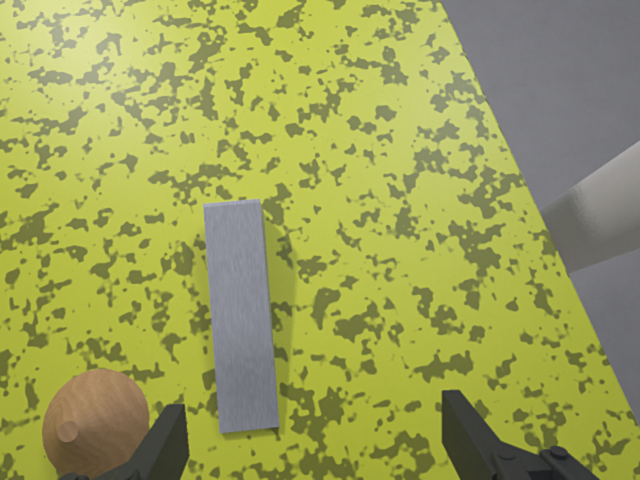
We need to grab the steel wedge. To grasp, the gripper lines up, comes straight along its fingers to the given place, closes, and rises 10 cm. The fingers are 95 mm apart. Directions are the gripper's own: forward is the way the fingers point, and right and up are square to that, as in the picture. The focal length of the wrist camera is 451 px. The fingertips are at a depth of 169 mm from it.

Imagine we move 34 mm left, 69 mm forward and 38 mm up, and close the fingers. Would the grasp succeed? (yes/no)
yes

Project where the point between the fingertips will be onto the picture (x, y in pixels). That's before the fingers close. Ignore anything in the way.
[242, 282]

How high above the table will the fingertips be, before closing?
14 mm

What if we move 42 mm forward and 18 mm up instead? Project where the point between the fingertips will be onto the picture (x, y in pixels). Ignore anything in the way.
[311, 336]
